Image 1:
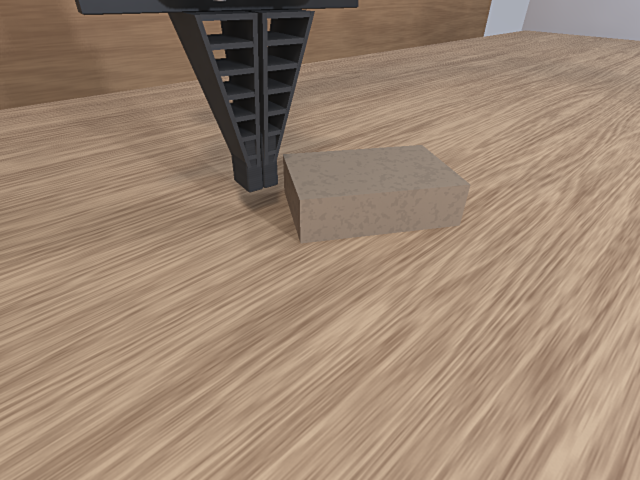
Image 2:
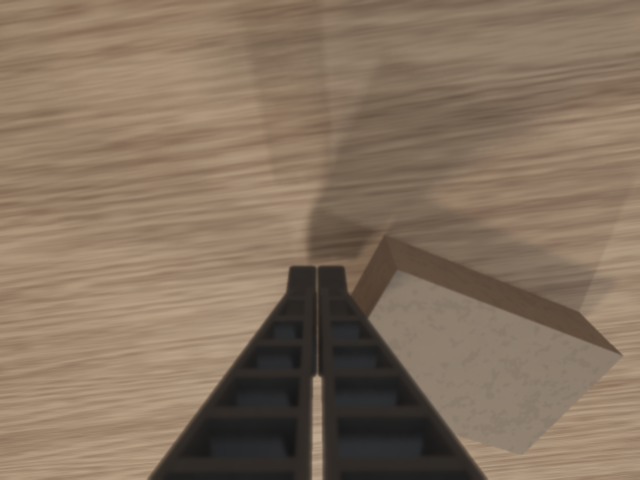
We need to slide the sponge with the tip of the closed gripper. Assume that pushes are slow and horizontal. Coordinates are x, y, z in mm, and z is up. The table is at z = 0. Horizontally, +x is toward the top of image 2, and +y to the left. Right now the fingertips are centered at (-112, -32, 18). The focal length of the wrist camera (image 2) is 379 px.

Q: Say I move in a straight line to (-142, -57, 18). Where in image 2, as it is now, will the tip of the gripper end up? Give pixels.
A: (382, 355)

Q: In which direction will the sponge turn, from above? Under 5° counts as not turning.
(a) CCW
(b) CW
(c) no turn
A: a
